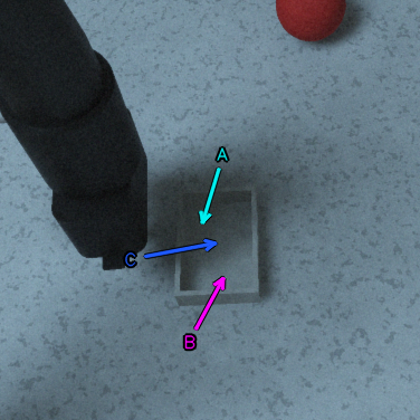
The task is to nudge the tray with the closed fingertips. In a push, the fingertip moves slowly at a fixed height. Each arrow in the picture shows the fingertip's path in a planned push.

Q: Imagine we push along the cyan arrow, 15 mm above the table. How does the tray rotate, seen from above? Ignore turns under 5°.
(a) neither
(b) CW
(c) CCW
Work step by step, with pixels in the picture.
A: The push goes from [218, 169] to [202, 222].
In the picture, it goes mostly down.
The center of mass is at [218, 246]. Projected to the push's height, it's at [217, 242].
The push's line passes left of the center of mass.
Pushing down, left of the center of mass, turns it counterclockwise.
Answer: c
